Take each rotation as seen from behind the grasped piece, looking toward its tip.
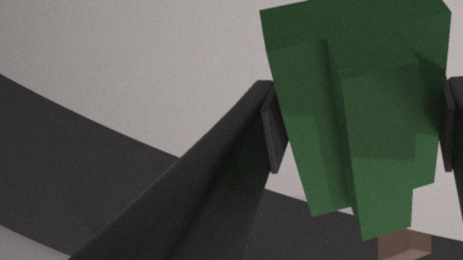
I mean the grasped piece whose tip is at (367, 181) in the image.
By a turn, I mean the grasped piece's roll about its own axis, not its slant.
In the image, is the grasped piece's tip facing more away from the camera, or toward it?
away
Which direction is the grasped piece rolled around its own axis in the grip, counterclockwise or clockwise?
counterclockwise
